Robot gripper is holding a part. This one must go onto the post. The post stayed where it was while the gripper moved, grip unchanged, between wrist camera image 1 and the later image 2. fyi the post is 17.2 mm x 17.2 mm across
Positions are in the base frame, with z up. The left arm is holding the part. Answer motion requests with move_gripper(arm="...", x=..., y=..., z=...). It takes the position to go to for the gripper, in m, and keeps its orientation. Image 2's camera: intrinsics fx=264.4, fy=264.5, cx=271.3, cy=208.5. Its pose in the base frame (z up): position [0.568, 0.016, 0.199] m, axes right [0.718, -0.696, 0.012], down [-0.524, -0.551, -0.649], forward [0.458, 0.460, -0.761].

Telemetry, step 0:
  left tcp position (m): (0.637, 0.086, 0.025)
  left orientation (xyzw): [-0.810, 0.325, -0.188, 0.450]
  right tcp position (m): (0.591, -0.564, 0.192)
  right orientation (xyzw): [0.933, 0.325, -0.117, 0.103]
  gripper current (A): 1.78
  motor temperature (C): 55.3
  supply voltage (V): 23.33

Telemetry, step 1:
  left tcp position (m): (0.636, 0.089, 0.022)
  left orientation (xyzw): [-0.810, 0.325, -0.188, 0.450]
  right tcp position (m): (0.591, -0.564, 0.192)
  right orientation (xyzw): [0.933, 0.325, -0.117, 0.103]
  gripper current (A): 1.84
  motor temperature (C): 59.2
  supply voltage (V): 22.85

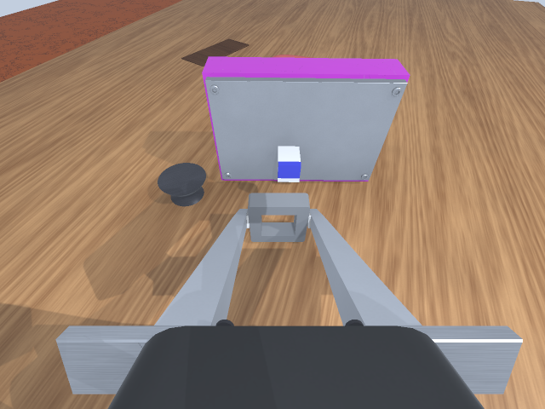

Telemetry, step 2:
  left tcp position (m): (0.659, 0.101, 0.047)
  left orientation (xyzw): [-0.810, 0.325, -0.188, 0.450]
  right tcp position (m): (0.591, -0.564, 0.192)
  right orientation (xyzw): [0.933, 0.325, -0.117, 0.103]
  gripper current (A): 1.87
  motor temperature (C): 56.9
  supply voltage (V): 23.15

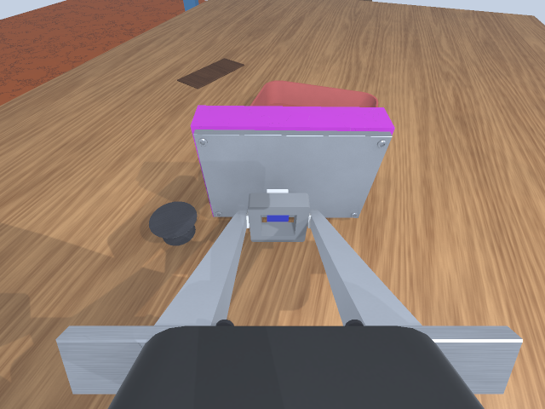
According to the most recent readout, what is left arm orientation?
[-0.810, 0.325, -0.188, 0.450]
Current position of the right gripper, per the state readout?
(0.591, -0.564, 0.192)
